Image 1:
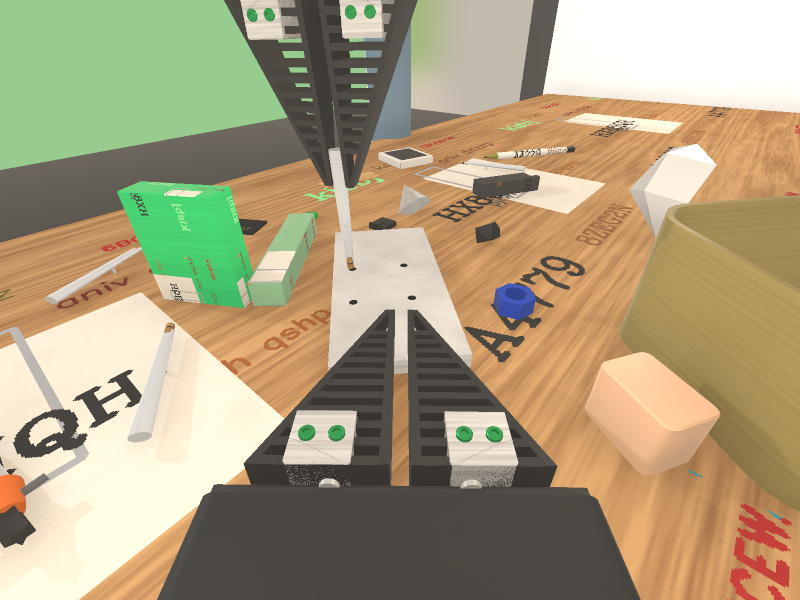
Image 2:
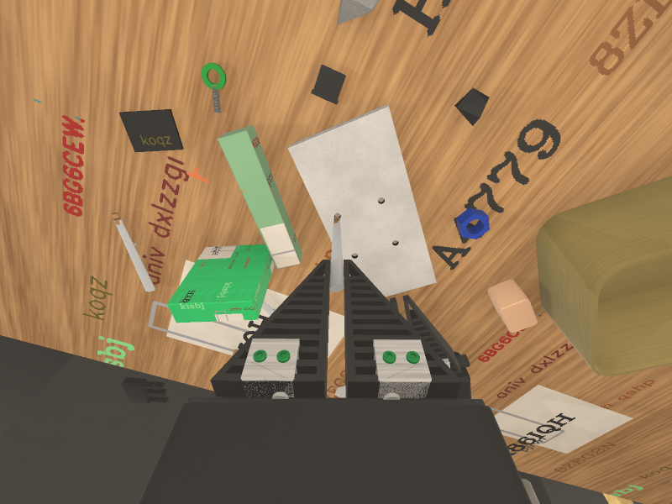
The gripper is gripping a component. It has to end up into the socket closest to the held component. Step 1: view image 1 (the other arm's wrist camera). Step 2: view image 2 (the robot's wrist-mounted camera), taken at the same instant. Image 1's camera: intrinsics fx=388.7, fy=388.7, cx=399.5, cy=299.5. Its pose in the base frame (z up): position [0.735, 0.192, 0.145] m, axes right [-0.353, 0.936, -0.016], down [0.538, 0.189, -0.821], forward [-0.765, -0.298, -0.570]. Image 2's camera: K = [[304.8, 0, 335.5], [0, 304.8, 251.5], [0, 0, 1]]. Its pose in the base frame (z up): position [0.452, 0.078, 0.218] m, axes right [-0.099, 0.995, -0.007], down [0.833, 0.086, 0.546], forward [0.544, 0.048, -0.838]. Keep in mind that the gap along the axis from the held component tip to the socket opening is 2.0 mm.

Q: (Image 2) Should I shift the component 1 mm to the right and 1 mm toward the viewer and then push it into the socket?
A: Not yet. Tilt the component's tail end 3 deg toward the viewer, pivoting on its tip. Then make that move, and slide it straight in.
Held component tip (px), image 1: (350, 267)
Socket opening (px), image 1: (352, 268)
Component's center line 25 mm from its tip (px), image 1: (346, 231)
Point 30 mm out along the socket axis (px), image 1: (348, 224)
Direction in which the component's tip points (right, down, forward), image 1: [0.03, 0.79, 0.62]
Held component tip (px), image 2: (336, 218)
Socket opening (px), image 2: (337, 216)
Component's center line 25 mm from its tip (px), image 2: (336, 238)
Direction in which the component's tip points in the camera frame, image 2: [0.00, -0.59, 0.80]
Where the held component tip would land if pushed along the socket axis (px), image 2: (336, 217)
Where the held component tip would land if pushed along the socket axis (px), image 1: (350, 269)
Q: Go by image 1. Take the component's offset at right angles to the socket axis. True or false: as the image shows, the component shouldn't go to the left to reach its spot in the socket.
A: True
